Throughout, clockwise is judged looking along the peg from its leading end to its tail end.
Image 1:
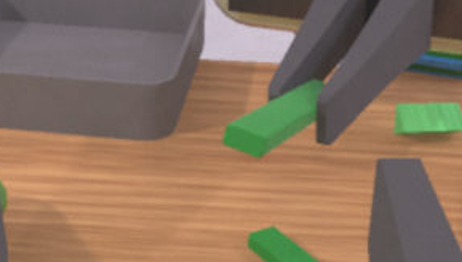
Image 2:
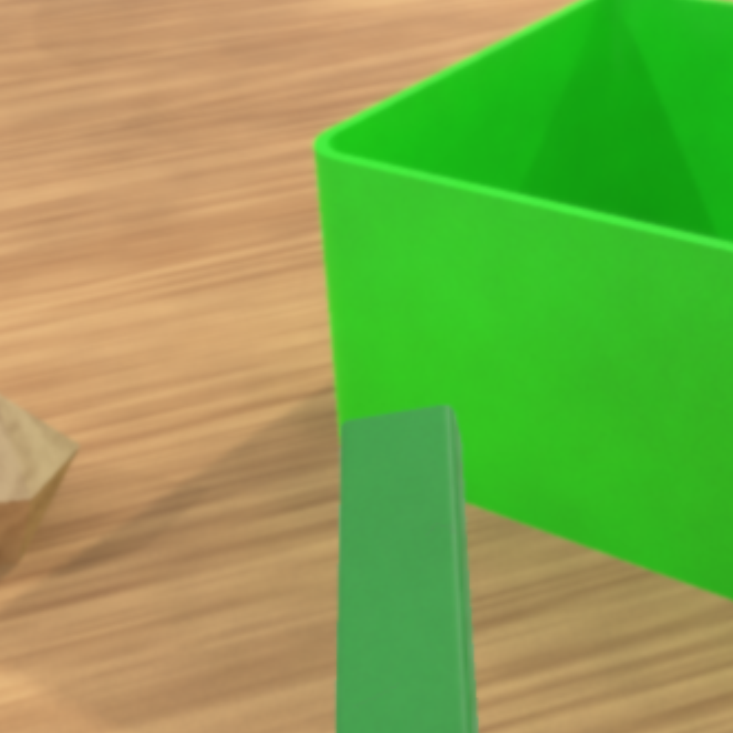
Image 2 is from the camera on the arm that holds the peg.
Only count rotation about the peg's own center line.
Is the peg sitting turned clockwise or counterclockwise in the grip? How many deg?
10.7 degrees clockwise
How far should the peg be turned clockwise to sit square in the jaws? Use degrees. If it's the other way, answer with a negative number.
-10.7
